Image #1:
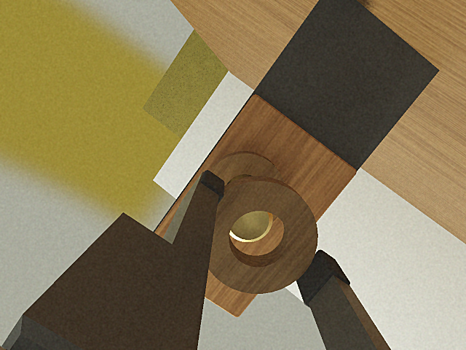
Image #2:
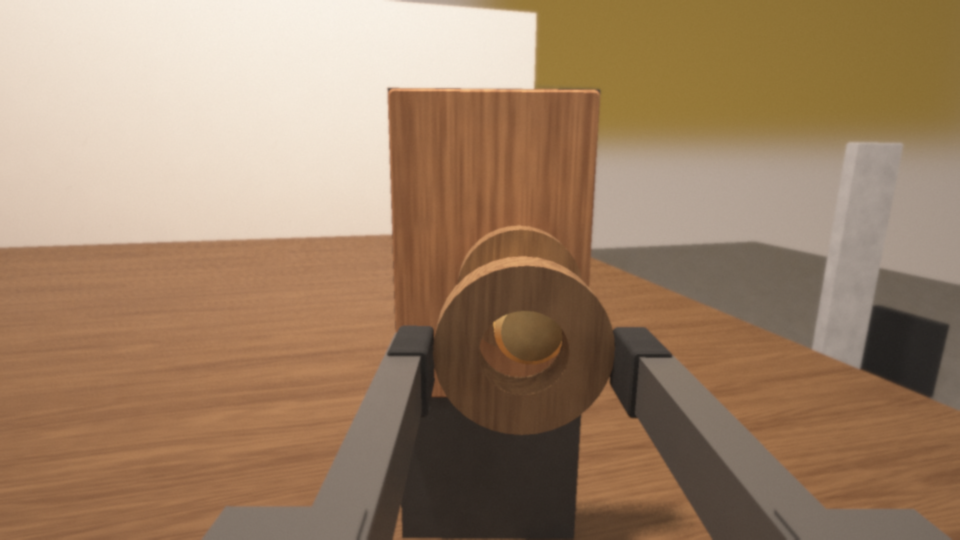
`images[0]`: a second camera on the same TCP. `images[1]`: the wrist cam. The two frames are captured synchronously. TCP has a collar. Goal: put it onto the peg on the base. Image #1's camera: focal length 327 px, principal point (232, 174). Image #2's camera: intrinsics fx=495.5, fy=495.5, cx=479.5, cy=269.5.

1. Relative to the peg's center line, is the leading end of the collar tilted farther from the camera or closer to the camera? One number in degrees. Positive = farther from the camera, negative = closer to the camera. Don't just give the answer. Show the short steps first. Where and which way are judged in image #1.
Leading end at (256, 229)
10 mm back along its center line: (258, 238)
If it were straight, that would be at (258, 238)
The difference has a component of 0.4 px closer to the camera
At about 2.26 px/mm, that's 0.4 / 2.26 = 0.2 mm
Its tail end leans asin(0.2 / 10) = 1° that way, so its leading end points farther from the camera
Final answer: 1
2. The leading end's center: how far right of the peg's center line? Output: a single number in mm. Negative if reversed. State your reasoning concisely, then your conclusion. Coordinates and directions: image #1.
Leading end at (256, 229), peg at (248, 220)
Gap along the axis ≈ 5.3 mm
Pushed straight on, it lands at (255, 225)
Its miss has a component of 6.0 px right
Scale that way ≈ 2.17 px/mm
Offset = 6.0 / 2.17 = 2.8 mm
Final answer: 2.8
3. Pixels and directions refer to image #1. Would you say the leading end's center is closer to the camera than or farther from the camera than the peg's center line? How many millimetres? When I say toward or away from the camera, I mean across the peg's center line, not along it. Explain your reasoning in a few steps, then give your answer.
Image #1: leading end at (256, 229), peg at (248, 220)
Image #2: leading end at (520, 338), peg at (532, 332)
Let g be the gap along the axis, d the offset away from image #1's camera, and s the offset to the right in image #1
s ≈ 2.8 mm
In image #1 it looks 4.5 mm out along the axis: 0.35 g + 0.94 d - 0.02 s = 4.5
In image #2 it looks 0.7 mm out along the axis: 0.36 g - 0.82 d + 0.44 s = 0.7
Solving: g = 5.2 mm, d = 2.9 mm
Final answer: farther, 2.9 mm
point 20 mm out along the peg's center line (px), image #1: (251, 237)
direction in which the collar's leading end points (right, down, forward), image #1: [-0.01, -0.19, 0.98]
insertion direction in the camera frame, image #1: [-0.01, -0.21, 0.98]
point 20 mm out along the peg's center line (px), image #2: (540, 358)
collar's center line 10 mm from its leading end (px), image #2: (523, 352)
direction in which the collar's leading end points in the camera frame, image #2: [-0.01, -0.24, 0.97]
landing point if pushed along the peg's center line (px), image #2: (518, 331)
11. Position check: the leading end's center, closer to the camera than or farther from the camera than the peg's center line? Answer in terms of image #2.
closer
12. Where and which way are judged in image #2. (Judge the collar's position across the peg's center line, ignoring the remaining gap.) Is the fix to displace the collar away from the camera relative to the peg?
Yes
